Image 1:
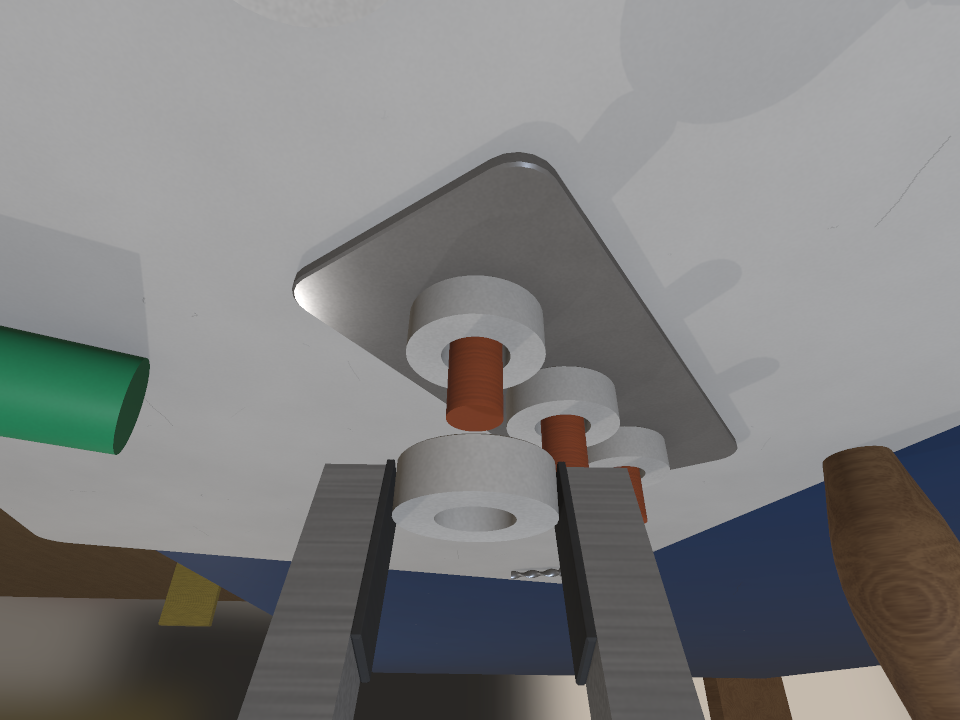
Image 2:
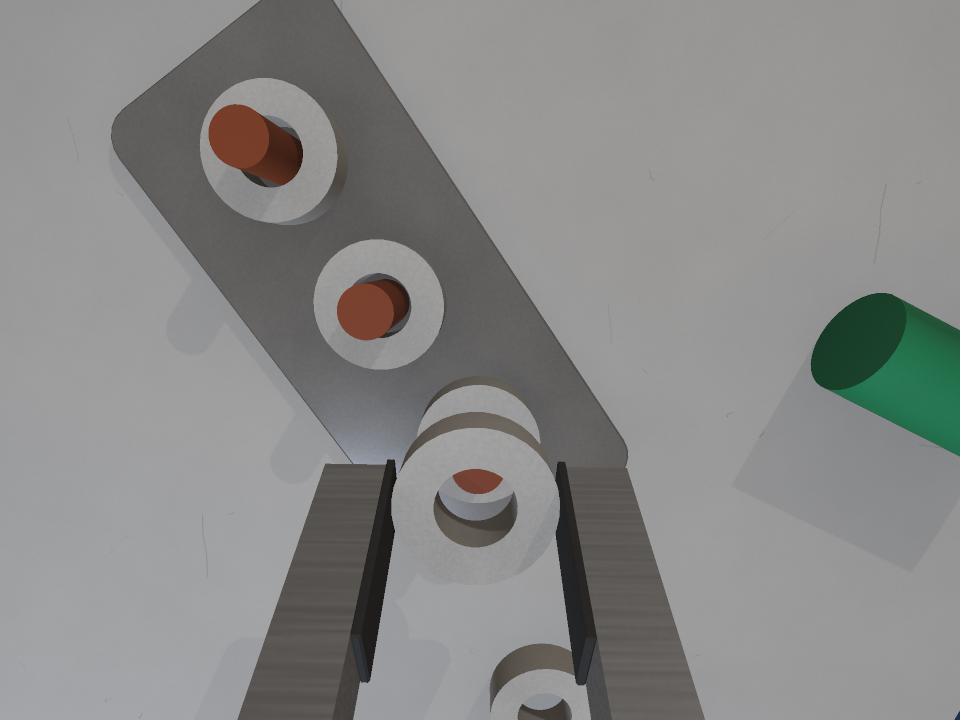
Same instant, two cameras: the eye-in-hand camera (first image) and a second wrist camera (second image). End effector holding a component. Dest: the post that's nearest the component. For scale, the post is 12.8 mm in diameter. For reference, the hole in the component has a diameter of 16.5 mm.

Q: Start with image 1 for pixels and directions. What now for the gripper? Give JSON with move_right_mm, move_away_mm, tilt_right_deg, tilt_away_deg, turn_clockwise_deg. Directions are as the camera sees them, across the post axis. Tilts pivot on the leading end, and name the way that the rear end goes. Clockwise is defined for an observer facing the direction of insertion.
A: {"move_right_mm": -0.5, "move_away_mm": -0.7, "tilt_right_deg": 0, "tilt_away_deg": 0, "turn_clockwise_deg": 0}
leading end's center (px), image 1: (476, 467)
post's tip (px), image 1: (474, 418)
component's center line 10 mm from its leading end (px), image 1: (475, 514)
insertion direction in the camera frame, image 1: [0.01, -0.83, 0.55]
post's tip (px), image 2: (478, 469)
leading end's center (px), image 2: (475, 485)
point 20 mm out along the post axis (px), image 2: (478, 507)
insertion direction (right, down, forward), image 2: [0.00, -0.18, 0.98]
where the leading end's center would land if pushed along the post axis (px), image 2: (476, 466)
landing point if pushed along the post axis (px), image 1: (477, 420)
